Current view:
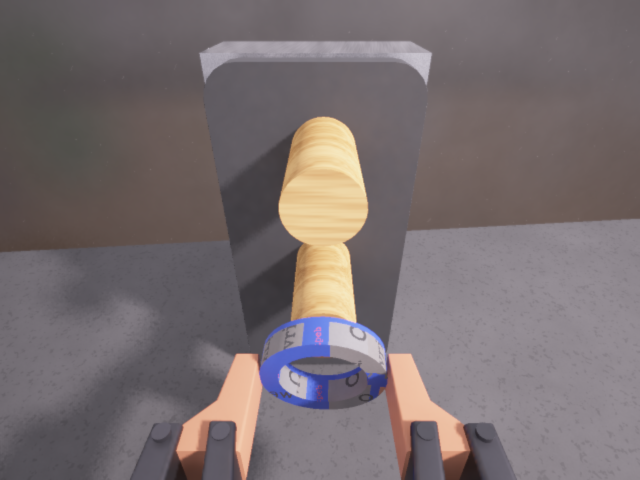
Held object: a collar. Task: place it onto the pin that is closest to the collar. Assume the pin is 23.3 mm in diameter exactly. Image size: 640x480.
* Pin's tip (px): [323, 336]
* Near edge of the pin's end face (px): [323, 313]
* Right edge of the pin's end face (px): [357, 336]
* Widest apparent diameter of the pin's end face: 67 px
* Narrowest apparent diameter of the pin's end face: 45 px
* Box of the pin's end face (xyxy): [289, 313, 357, 357]
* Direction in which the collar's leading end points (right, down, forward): [0.04, -0.64, 0.76]
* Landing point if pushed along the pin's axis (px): [324, 347]
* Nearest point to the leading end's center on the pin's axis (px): [323, 342]

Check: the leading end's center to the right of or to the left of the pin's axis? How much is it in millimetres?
Right, 0.3 mm

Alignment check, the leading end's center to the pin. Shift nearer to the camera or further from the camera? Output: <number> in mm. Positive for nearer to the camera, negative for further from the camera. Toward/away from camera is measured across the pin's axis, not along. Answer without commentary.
5.9

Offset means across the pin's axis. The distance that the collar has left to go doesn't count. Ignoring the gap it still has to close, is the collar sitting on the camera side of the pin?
No

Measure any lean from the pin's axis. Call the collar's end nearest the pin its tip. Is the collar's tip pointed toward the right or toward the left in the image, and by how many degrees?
Toward the right, 2°

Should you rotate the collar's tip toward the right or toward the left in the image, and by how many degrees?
Toward the left, 2°

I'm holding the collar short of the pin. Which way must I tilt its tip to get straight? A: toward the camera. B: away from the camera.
B
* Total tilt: 6°
